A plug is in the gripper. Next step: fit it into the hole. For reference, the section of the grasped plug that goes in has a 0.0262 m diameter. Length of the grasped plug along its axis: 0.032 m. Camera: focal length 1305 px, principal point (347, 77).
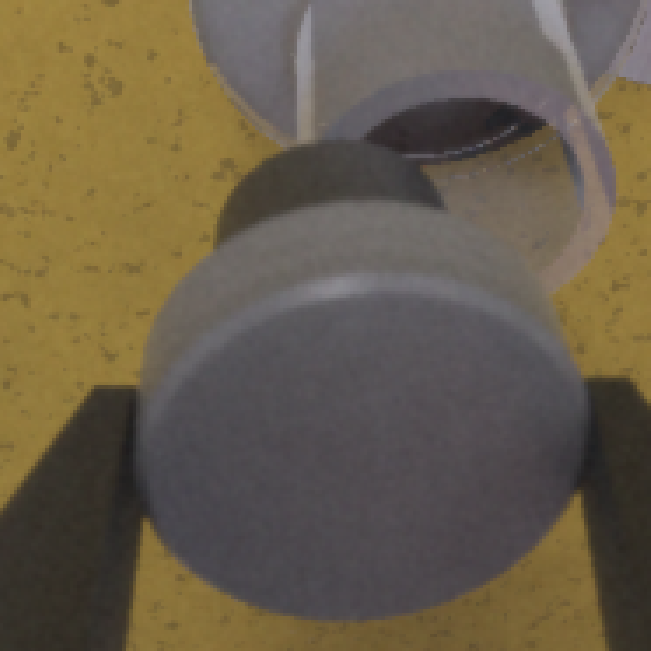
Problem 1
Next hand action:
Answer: Swing the plug's rear end 4 degrees left and 4 degrees to the far side, pivoting on its leading end. Move the plug 13 mm right and 3 mm to the far side. Then guide it straight in.

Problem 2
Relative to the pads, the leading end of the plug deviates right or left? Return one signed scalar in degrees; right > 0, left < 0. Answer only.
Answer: -6

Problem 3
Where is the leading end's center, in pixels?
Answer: (332, 240)

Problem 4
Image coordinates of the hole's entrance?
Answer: (457, 204)

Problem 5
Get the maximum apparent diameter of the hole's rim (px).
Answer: 255 px

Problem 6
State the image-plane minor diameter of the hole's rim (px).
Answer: 201 px

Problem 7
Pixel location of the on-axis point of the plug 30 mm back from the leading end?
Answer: (366, 455)

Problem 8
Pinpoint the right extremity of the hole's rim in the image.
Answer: (585, 191)

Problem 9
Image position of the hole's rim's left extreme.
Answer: (331, 217)

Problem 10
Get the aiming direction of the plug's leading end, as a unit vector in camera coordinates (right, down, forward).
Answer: [-0.10, -0.46, 0.88]

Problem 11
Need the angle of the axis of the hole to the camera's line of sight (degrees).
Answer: 38 degrees

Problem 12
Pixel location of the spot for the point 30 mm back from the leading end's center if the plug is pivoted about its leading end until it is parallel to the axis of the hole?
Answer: (342, 476)

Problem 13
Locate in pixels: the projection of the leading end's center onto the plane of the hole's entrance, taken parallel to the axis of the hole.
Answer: (331, 195)
